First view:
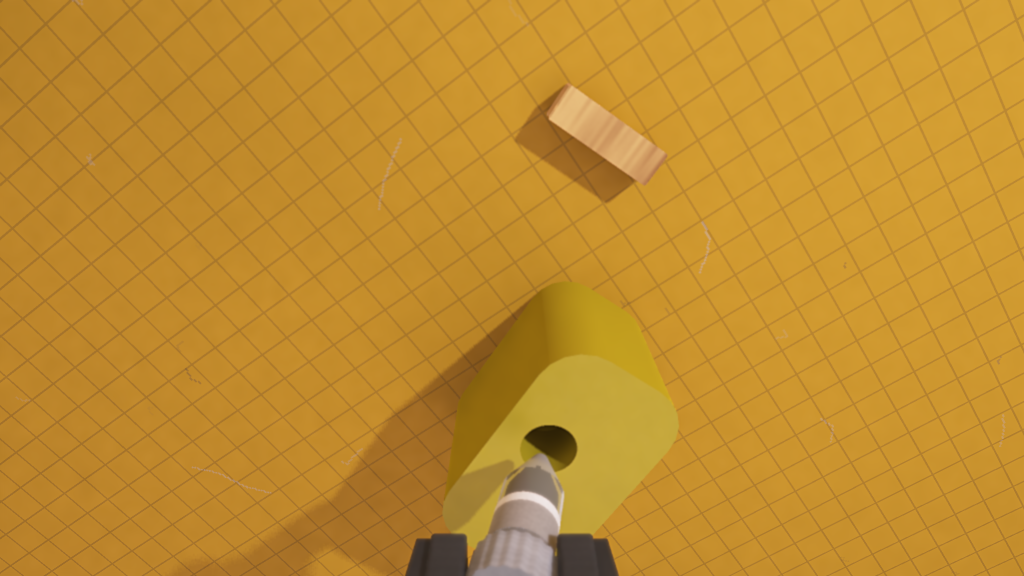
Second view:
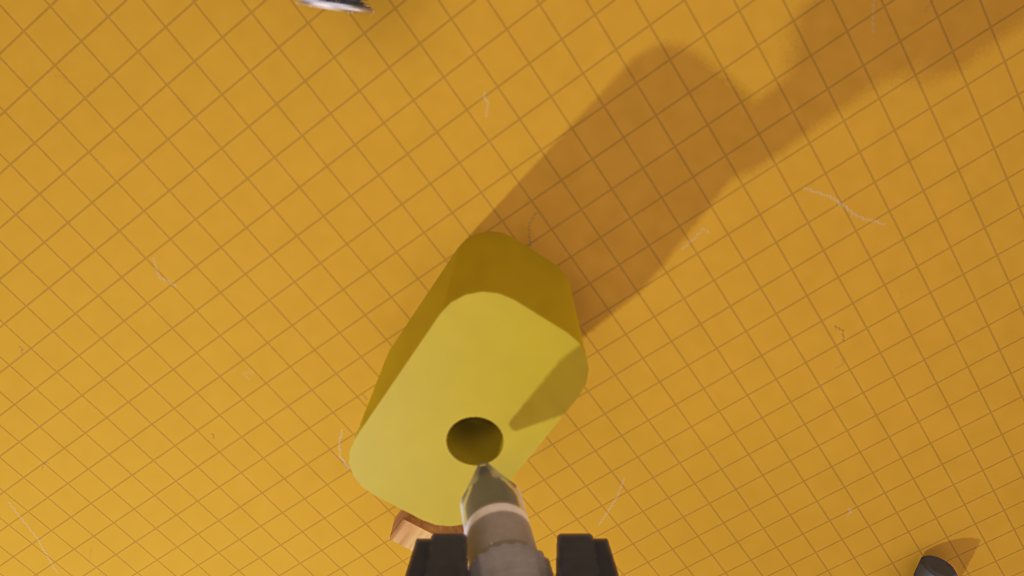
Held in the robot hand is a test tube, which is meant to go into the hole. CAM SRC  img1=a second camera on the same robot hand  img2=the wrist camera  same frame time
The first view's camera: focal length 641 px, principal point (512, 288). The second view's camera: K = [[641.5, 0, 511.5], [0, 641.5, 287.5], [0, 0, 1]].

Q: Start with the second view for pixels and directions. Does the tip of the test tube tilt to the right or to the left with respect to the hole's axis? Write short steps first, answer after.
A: Tip at (483, 468)
20 mm back along its center line: (497, 532)
If it were straight, that would be at (479, 533)
The difference has a component of 18.3 px to the right
At about 5.19 px/mm, that's 18.3 / 5.19 = 3.5 mm
Its rear end leans asin(3.5 / 20) = 10° that way, so its tip points to the left
Answer: Left
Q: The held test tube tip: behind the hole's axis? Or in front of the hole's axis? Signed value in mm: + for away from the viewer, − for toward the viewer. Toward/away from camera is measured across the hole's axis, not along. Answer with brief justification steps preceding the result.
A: The second view: tip at (483, 468), hole at (475, 441)
The first view: tip at (540, 459), hole at (548, 449)
Let g be the gap along the axis, d the offset away from the second view's camera, and s the offset to the right in the second view
s ≈ 2.4 mm
In the second view it looks 5.6 mm out along the axis: 0.57 g + 0.82 d - 0.01 s = 5.6
In the first view it looks 2.1 mm out along the axis: 0.58 g - 0.8 d - 0.15 s = 2.1
Solving: g = 7.0 mm, d = 2.0 mm
Answer: +2.0
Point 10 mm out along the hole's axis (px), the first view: (551, 476)
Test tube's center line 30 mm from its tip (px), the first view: (517, 560)
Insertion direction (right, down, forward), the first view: [0.00, -0.36, 0.93]
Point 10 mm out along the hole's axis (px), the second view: (472, 468)
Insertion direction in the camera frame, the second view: [0.00, -0.36, 0.93]
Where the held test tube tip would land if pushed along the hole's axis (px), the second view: (484, 449)
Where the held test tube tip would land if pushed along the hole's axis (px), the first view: (539, 441)
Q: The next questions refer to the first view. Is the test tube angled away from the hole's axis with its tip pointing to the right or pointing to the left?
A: Right
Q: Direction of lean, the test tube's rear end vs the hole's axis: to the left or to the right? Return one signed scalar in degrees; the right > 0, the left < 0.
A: -10
